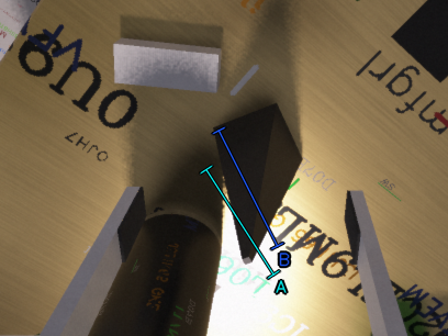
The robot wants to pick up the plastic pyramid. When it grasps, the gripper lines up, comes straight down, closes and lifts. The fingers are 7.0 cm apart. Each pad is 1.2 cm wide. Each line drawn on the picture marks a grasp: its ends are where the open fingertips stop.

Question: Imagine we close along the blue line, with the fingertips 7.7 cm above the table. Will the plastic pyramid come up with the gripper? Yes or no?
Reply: Yes
